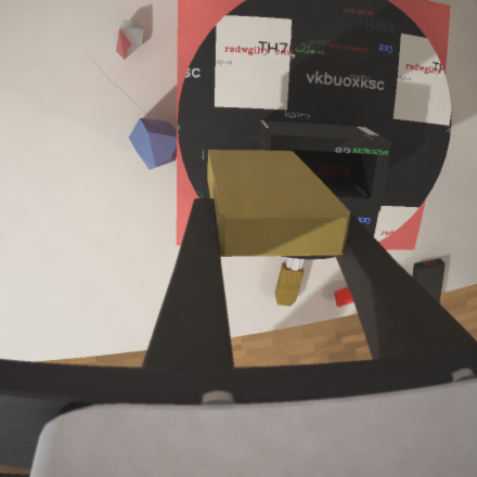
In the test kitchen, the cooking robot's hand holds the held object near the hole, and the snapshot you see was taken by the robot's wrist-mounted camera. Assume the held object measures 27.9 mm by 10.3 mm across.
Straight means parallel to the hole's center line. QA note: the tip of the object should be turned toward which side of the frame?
Right

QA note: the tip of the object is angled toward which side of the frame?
Left

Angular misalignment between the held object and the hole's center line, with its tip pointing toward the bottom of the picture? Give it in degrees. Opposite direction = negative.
0

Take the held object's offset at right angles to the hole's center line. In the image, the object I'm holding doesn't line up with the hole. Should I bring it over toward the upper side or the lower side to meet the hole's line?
lower
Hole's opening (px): [329, 174]
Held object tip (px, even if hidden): [249, 164]
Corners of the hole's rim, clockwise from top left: [284, 149], [377, 154], [370, 198], [280, 194]
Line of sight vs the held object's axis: 18 deg
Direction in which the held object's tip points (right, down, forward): [-0.01, -0.40, 0.92]
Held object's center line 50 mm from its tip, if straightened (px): [271, 225]
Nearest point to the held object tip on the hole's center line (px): [331, 175]
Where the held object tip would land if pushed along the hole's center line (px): [249, 163]
